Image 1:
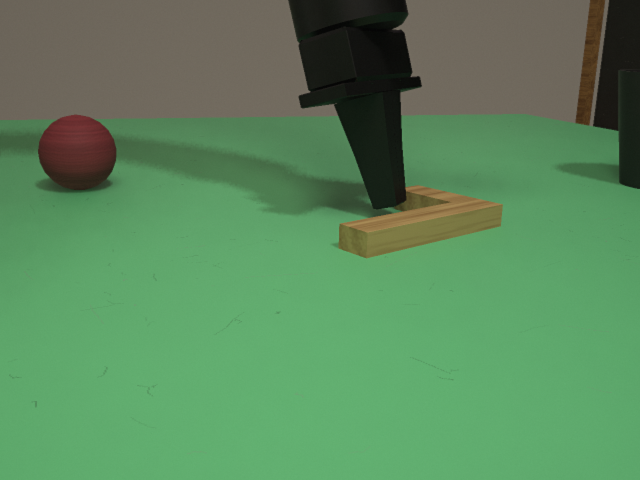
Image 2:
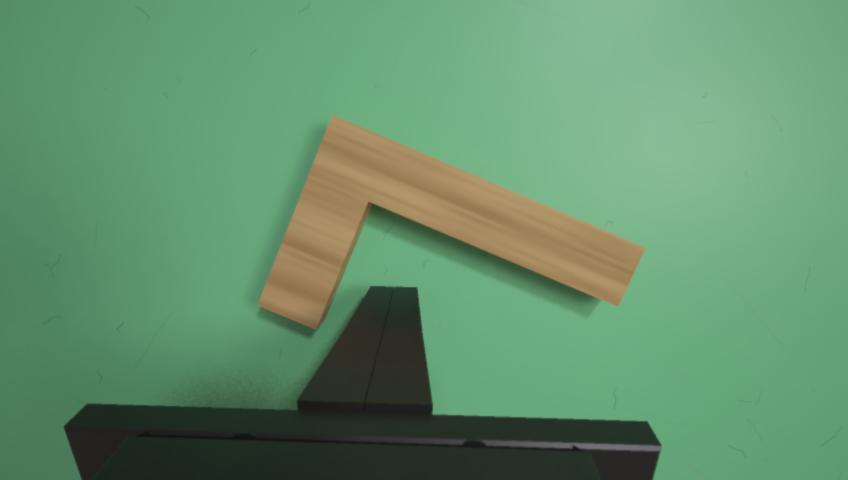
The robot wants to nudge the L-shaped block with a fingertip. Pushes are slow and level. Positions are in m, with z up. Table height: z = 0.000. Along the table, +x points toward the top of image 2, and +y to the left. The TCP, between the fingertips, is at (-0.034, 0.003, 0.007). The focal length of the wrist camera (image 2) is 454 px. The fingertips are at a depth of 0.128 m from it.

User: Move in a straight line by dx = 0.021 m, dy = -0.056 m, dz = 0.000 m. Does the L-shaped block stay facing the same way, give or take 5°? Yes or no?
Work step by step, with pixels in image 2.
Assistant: The push goes from (394, 305) to (596, 231).
In image 2, it goes mostly right.
The center of mass is at (427, 223).
The push's line passes below the center of mass.
Pushing right, below the center of mass, turns it counterclockwise.
Answer: No

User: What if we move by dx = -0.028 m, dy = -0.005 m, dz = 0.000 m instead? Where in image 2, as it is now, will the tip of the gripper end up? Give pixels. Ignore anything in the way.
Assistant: (412, 400)
